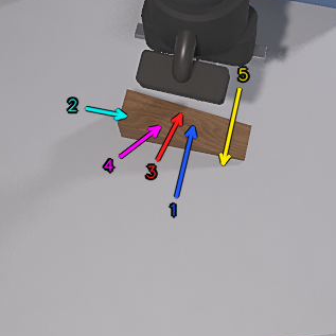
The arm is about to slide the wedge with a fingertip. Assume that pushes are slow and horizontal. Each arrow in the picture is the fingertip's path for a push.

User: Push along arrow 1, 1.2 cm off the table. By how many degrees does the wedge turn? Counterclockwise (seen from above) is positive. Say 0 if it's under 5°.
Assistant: 28
